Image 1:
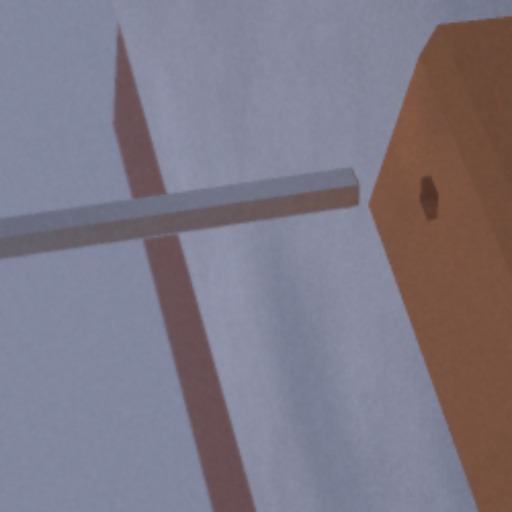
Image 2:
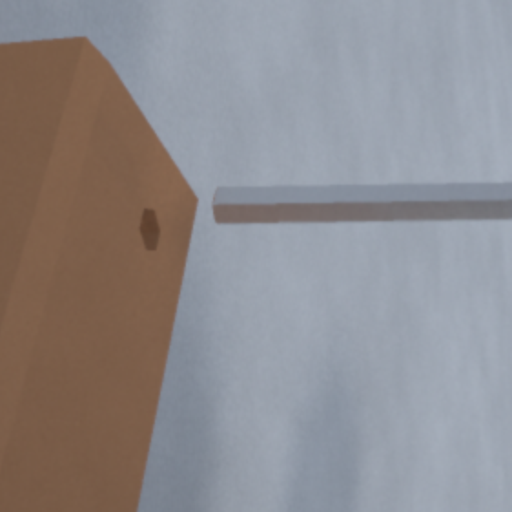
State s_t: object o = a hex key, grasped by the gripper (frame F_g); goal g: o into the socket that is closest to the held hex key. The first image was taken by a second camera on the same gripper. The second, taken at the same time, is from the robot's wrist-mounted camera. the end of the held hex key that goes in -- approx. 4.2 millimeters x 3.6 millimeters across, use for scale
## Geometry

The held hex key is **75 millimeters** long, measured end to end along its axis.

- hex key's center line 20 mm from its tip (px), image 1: (139, 218)
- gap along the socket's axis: 6.4 mm
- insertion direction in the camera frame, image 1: [0.99, -0.11, -0.01]
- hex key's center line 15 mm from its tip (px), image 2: (370, 203)
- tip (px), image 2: (218, 206)
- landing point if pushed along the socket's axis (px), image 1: (421, 179)
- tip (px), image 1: (352, 187)
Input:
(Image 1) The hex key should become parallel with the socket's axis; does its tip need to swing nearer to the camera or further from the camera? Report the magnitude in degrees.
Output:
4 degrees nearer
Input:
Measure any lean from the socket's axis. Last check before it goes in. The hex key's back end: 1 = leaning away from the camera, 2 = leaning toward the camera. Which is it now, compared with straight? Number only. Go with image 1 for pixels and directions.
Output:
2
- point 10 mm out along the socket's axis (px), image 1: (319, 210)
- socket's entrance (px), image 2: (150, 229)
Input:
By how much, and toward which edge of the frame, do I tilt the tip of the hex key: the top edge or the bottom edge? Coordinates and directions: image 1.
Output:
2° toward the bottom edge
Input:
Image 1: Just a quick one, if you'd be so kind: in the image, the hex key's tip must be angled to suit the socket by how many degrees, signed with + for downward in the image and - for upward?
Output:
+2°
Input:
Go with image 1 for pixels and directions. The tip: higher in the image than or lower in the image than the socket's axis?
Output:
higher
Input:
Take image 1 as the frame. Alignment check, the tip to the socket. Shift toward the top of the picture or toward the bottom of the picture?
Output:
down
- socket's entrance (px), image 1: (429, 198)
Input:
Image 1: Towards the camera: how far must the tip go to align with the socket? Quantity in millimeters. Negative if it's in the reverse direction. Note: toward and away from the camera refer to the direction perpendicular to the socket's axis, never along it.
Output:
1.2
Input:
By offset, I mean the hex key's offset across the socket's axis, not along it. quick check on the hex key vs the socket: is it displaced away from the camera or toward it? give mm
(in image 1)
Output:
away from the camera, 1.2 mm
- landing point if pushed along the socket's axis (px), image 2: (154, 211)
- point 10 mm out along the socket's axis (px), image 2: (252, 220)
